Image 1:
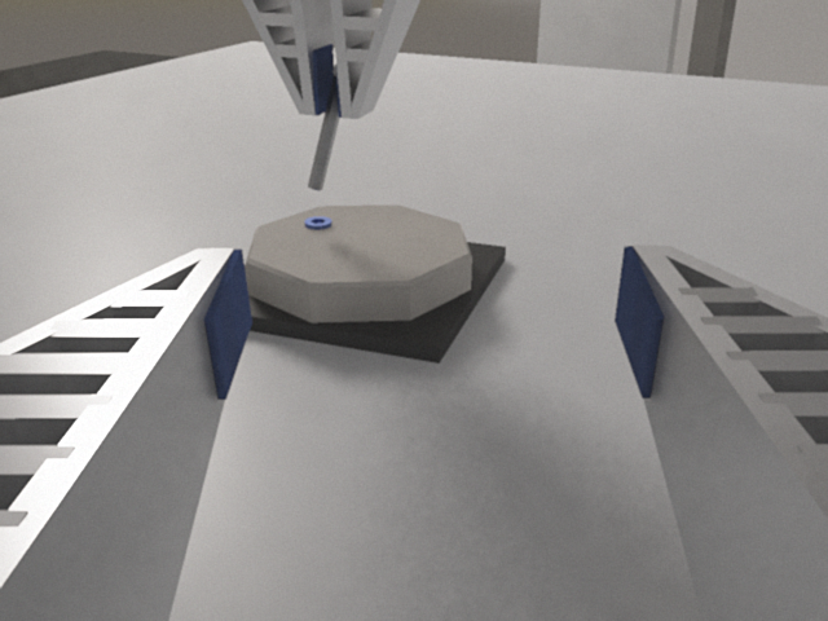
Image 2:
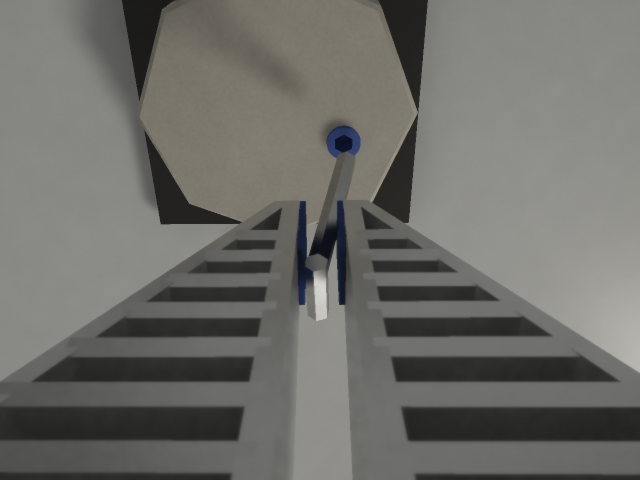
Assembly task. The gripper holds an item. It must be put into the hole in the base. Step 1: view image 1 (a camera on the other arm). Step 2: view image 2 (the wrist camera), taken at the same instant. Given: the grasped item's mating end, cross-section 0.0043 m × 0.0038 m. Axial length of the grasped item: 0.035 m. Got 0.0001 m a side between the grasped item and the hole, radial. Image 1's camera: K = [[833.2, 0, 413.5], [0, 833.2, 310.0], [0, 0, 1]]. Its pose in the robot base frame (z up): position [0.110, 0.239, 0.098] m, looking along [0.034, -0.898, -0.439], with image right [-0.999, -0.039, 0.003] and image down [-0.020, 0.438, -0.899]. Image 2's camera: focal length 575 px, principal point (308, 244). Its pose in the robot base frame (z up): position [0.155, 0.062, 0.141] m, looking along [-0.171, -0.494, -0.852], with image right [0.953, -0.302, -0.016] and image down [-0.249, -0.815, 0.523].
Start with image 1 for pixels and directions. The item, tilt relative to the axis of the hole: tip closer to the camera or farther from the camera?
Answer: closer

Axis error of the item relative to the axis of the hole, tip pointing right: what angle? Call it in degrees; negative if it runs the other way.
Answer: -16

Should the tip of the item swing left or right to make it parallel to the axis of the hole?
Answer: right

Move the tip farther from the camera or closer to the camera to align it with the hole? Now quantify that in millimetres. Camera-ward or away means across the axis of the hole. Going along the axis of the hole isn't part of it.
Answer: 0.2 mm farther

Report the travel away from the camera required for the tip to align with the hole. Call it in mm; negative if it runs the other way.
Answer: 0.2

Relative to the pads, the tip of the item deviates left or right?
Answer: left
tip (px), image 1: (314, 188)
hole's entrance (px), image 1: (318, 221)
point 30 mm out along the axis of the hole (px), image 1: (312, 116)
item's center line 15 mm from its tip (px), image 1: (327, 136)
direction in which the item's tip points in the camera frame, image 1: [-0.26, 0.92, 0.28]
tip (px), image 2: (346, 158)
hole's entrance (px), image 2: (343, 143)
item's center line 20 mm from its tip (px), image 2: (330, 220)
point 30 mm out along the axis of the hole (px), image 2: (349, 204)
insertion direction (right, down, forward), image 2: [0.02, -0.52, 0.85]
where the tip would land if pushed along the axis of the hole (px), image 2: (345, 142)
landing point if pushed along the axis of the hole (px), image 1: (316, 221)
